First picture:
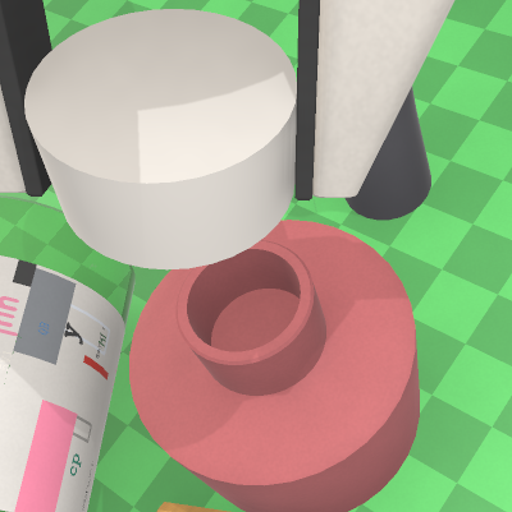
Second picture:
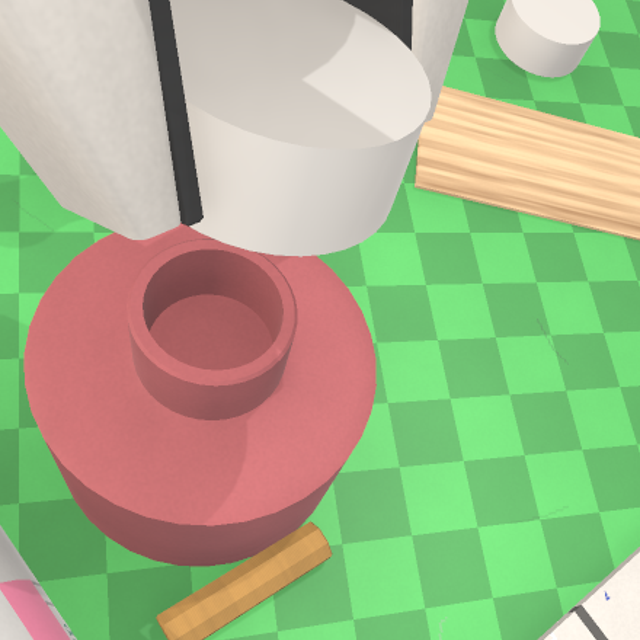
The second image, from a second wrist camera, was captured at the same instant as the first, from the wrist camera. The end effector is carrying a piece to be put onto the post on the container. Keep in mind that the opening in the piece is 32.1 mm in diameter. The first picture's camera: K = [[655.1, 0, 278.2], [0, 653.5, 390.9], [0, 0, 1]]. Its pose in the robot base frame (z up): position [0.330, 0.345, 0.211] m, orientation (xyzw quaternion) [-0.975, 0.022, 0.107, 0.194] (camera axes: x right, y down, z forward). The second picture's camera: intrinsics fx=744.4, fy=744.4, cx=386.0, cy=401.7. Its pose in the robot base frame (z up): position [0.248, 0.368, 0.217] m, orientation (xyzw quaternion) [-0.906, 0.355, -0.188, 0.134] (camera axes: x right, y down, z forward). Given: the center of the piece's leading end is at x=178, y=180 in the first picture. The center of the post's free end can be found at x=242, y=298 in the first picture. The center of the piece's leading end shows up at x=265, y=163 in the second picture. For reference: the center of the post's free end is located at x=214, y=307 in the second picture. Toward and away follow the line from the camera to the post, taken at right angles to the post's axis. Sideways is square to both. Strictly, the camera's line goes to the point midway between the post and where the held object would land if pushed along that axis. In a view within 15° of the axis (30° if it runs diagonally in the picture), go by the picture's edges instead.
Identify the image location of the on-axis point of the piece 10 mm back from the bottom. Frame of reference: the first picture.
x=168, y=123

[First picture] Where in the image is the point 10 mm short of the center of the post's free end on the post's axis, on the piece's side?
x=229, y=273

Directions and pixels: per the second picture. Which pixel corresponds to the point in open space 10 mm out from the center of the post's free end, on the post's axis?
x=217, y=278

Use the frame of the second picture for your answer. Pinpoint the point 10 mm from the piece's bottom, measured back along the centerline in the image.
x=279, y=94

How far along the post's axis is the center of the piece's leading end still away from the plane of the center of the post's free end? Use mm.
43 mm

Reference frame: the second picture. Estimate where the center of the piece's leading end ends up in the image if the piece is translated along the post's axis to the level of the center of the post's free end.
x=241, y=320

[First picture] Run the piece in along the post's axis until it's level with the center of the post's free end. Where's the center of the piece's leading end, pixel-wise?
x=252, y=317

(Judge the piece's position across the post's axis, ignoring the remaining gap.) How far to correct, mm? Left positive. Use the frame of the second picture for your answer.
5 mm

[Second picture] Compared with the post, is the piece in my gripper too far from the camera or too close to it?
It's too close to the camera.

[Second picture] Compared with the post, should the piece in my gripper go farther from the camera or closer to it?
It should go farther from the camera.

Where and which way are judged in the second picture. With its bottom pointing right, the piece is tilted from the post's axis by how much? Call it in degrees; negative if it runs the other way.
-3

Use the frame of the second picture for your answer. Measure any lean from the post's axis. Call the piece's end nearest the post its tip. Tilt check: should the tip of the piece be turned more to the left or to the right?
right

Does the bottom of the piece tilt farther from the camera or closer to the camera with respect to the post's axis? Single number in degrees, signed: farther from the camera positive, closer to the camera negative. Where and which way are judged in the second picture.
-14

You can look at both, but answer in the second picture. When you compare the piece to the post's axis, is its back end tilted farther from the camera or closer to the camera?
Farther
